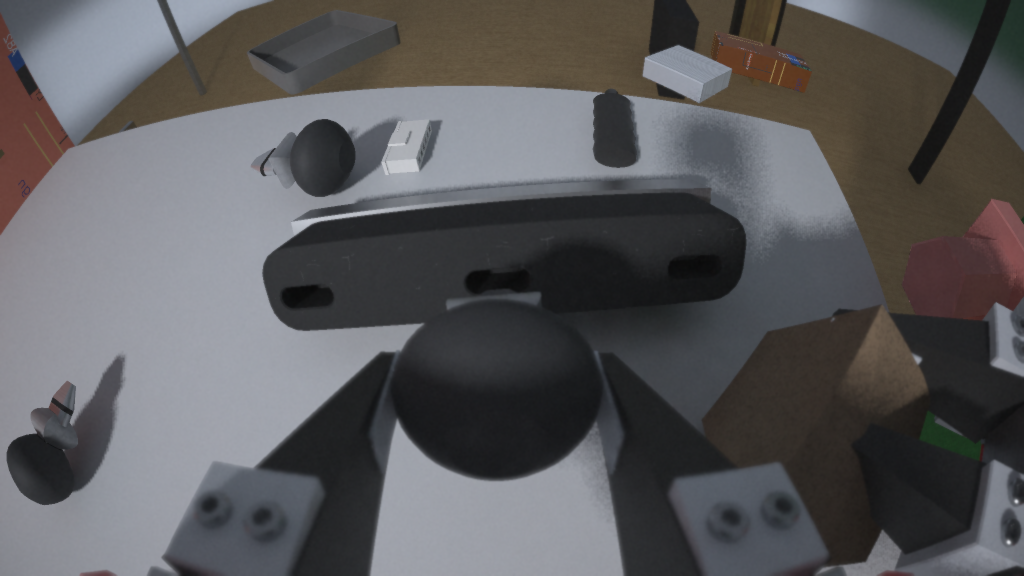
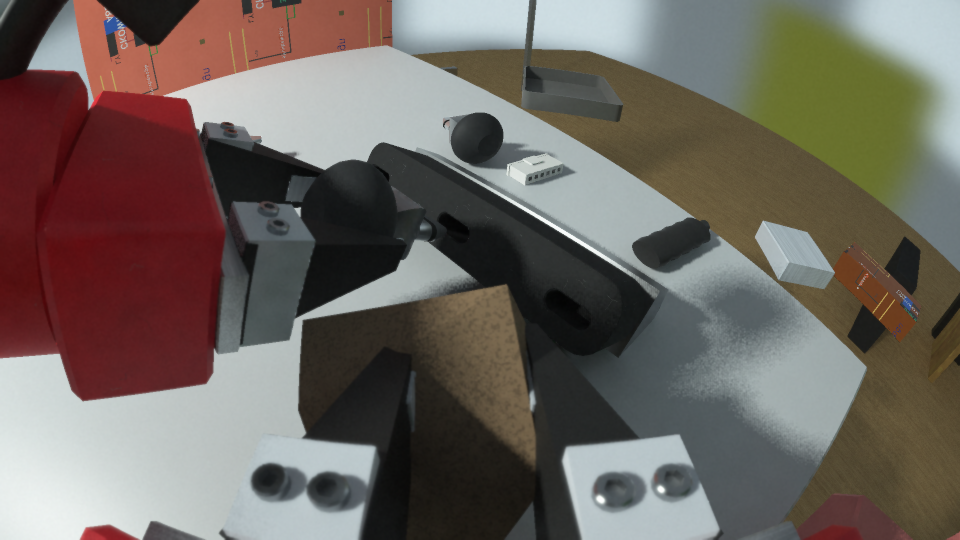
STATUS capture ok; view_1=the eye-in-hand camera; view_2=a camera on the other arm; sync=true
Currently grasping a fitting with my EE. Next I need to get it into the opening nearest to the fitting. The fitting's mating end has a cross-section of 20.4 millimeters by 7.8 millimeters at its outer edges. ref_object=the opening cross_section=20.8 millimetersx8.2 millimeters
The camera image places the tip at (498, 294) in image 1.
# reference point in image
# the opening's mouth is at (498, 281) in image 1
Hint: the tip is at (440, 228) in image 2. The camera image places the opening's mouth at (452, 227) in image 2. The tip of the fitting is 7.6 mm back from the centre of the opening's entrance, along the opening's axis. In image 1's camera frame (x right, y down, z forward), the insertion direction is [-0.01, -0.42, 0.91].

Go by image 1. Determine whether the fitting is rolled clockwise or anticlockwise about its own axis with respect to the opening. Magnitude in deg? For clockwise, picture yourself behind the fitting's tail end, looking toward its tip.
0.0°
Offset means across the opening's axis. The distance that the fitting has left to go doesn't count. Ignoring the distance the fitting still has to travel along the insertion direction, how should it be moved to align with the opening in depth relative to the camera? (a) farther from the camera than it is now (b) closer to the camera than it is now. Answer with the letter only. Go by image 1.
b
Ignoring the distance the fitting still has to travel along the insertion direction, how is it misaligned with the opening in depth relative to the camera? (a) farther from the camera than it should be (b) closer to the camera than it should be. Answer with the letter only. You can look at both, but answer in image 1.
a
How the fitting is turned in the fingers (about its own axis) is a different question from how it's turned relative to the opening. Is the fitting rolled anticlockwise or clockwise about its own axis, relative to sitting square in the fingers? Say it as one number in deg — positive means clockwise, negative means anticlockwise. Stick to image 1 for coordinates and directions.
-5.3
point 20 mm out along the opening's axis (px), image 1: (497, 310)
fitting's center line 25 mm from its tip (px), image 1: (497, 336)
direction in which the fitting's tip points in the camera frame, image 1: [-0.01, -0.42, 0.91]
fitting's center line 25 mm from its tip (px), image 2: (397, 222)
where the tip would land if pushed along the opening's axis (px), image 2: (451, 229)
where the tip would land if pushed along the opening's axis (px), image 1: (498, 284)
